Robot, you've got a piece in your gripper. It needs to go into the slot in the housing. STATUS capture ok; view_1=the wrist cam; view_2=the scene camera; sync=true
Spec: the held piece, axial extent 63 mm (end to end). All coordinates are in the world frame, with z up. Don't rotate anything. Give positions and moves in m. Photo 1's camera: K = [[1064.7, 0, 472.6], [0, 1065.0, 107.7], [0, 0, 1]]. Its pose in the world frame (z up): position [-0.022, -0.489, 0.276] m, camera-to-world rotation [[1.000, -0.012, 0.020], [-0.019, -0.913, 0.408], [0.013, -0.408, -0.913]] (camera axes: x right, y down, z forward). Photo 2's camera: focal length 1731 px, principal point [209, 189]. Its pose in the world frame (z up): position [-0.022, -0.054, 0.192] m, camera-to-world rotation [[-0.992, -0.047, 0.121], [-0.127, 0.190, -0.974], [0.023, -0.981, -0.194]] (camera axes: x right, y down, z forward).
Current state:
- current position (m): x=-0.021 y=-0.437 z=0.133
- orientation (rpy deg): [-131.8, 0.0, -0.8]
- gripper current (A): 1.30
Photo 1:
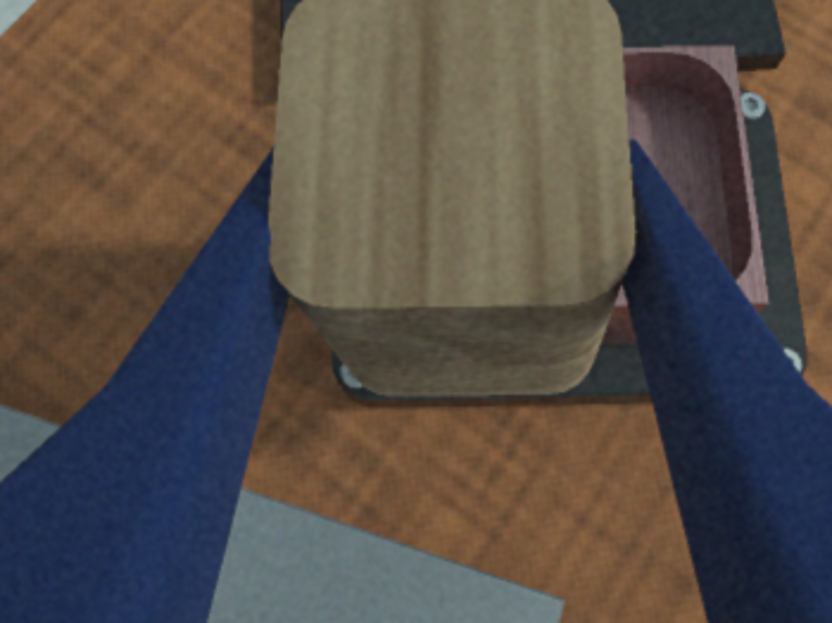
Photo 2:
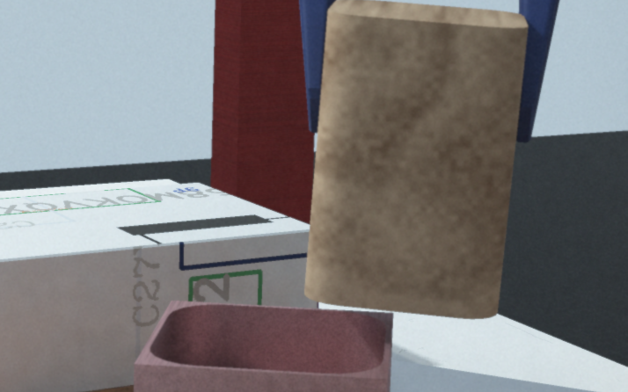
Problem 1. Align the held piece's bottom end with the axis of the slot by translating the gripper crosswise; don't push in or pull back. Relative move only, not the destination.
x=0.028 y=0.021 z=0.000

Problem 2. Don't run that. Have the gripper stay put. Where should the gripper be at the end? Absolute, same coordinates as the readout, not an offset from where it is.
x=-0.021 y=-0.437 z=0.133
